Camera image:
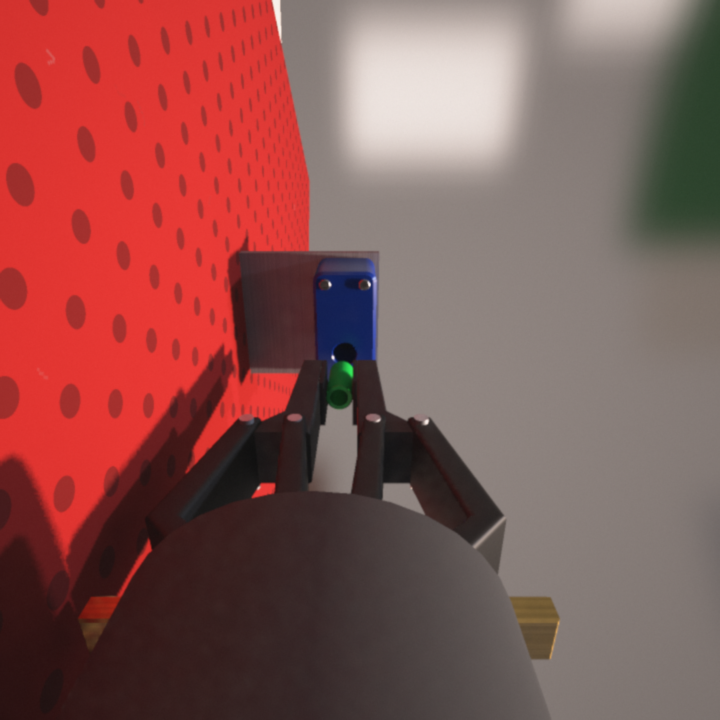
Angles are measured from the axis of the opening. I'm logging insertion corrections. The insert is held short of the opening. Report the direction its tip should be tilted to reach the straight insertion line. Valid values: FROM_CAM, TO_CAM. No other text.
TO_CAM
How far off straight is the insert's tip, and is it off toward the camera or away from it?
2°, away from the camera
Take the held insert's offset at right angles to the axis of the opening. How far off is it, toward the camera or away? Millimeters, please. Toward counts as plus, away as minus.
-4.6 mm
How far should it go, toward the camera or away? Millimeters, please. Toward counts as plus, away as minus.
+4.6 mm
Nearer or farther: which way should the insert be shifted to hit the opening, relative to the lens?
Nearer
